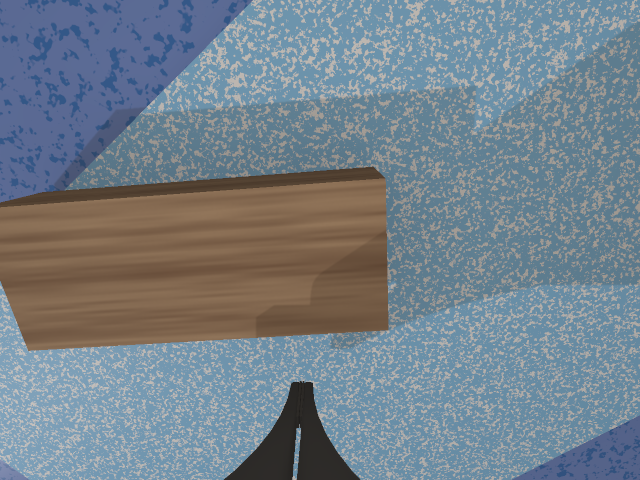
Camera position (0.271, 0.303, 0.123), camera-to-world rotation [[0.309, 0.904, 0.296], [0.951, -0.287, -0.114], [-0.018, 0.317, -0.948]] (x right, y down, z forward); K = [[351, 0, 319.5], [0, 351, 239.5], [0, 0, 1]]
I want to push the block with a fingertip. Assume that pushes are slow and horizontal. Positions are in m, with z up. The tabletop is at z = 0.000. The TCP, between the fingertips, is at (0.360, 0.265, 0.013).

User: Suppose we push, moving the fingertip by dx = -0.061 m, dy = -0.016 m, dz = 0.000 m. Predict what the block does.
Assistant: It slides along with almost no turn.
